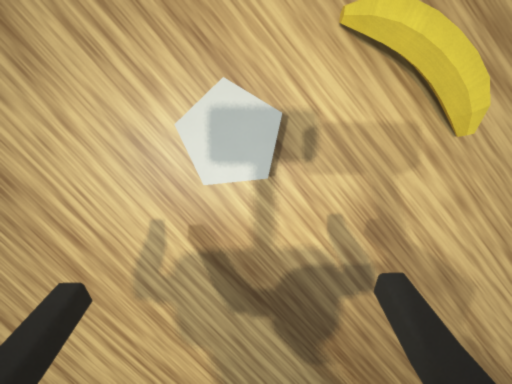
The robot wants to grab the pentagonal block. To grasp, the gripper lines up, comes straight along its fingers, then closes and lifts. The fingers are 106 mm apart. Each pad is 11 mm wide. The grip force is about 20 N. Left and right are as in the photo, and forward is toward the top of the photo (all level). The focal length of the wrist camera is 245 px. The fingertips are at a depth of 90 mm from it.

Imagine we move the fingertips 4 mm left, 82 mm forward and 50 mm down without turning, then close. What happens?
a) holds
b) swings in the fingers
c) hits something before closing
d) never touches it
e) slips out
d

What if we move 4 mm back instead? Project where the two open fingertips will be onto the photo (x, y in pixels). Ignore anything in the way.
[89, 303] and [374, 294]

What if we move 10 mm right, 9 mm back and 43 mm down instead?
[161, 264] and [355, 258]

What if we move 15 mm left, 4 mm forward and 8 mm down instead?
[62, 273] and [327, 265]

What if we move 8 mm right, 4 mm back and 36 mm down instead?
[152, 261] and [357, 255]

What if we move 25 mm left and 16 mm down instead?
[56, 271] and [299, 264]
